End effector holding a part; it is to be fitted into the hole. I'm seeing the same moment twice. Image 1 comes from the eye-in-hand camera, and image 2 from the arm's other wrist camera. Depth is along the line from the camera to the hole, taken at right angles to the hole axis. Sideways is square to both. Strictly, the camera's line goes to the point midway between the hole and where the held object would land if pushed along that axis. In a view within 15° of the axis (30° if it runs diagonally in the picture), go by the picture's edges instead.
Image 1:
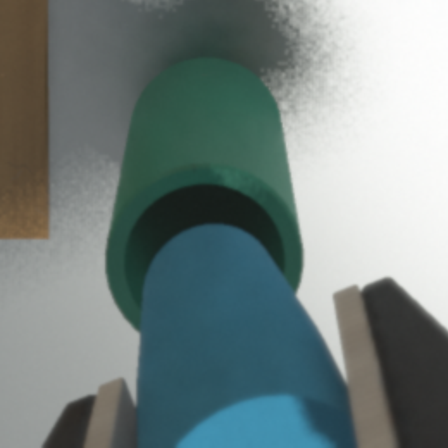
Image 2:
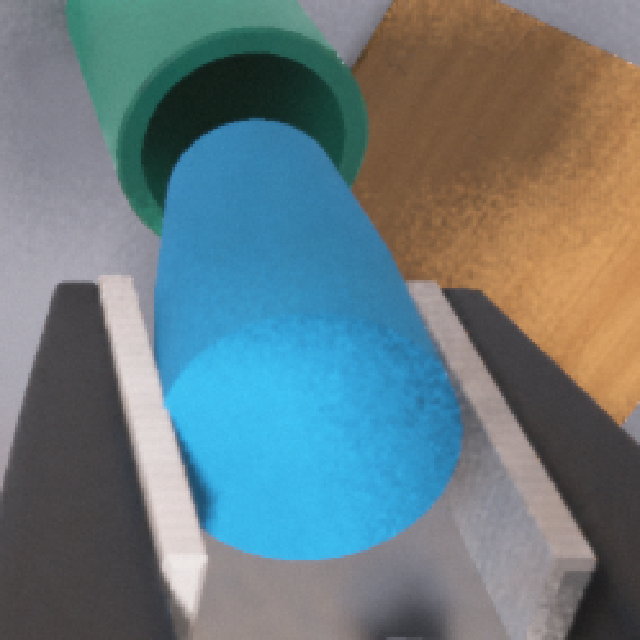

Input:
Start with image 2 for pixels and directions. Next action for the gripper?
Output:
Swing the part's tail end 6° to the right and 4° away from the viewer, pivoting on its leading end. Move the part 0.1 cm to the right. Then guide it straight in.
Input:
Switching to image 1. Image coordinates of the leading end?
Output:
(210, 290)
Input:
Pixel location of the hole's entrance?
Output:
(204, 261)
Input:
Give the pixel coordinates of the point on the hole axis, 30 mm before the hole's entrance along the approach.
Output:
(202, 439)
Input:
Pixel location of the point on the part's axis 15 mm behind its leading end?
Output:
(231, 370)
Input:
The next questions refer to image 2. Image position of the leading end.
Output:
(251, 197)
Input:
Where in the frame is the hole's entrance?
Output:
(243, 148)
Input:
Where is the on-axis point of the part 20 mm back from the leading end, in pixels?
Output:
(279, 319)
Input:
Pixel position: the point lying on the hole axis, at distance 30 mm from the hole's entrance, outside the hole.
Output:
(339, 328)
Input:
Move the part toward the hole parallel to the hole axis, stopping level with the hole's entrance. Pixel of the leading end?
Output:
(230, 155)
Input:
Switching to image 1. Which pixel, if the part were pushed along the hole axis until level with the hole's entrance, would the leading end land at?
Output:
(210, 252)
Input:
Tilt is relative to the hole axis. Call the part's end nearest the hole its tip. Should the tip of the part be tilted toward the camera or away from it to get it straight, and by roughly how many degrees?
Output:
Toward the camera, 2°
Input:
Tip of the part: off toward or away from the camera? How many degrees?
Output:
Away, 2°
